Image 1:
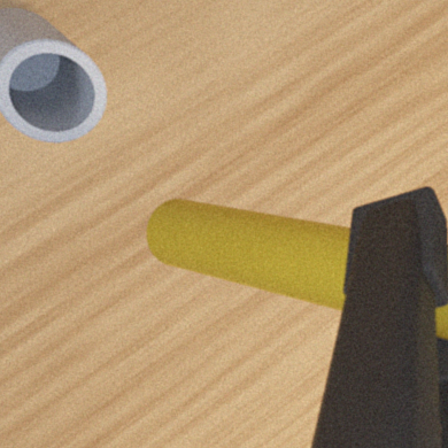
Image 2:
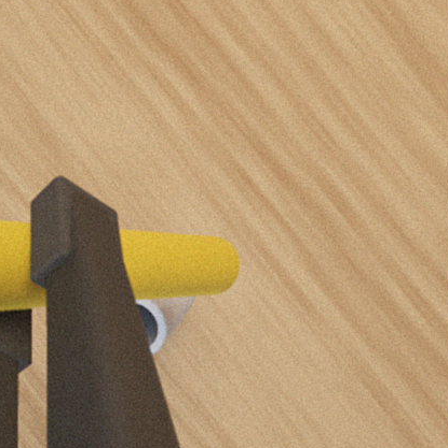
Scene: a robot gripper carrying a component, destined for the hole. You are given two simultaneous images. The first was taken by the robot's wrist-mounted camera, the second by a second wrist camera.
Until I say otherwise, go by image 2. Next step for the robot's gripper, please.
Swing the component's rear end 16° right and 13° toward the bottom of the picture, pivoting on its tip. Move the component 21.3 mm left and 22.7 mm toward the bottom of the picture. Then guide it straight in.

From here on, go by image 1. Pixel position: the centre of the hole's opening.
(53, 93)

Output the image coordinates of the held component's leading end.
(172, 231)

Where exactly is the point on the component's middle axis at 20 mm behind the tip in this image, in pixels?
(235, 245)

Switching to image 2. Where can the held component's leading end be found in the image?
(214, 265)

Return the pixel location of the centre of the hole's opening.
(132, 326)

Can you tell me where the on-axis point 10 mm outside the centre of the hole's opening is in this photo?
(120, 340)

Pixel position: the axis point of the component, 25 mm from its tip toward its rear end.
(159, 265)

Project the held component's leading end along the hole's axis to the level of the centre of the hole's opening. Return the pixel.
(221, 256)

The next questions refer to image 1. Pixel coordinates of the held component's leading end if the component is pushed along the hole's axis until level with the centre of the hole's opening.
(159, 216)

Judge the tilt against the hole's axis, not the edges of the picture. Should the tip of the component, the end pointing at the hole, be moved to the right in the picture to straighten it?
Yes
